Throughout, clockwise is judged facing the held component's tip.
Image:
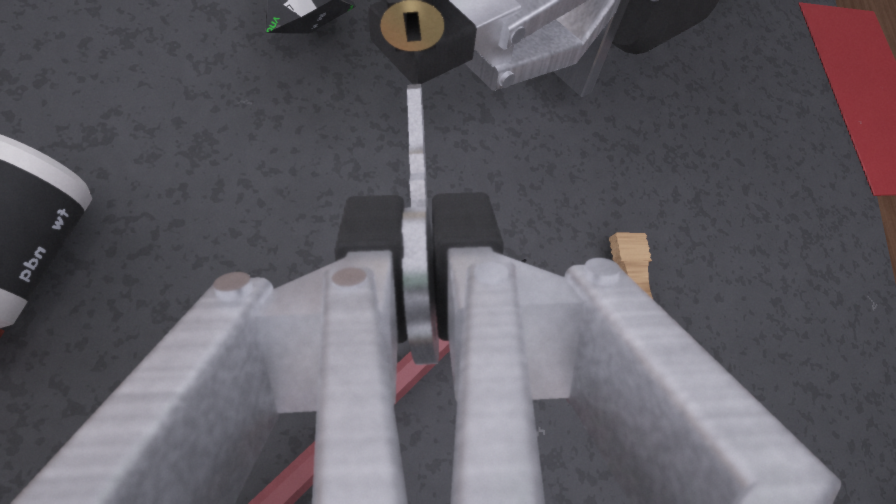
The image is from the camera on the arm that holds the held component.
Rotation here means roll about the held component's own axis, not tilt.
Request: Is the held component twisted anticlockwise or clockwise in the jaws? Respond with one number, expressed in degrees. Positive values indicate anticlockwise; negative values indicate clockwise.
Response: -4.5
